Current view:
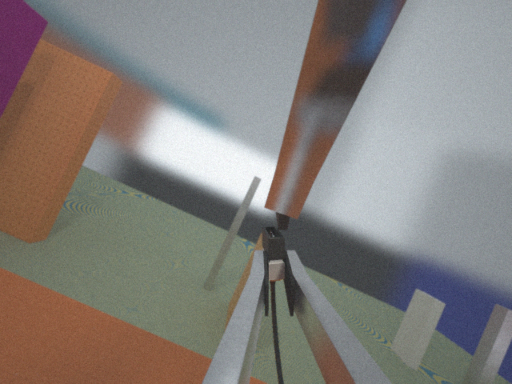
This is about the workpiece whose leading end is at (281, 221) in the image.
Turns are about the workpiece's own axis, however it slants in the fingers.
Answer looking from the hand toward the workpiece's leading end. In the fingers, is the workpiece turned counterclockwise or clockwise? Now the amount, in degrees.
Counterclockwise, 14°

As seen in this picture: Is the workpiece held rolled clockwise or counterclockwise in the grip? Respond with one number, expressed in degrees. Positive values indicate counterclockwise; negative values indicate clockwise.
14
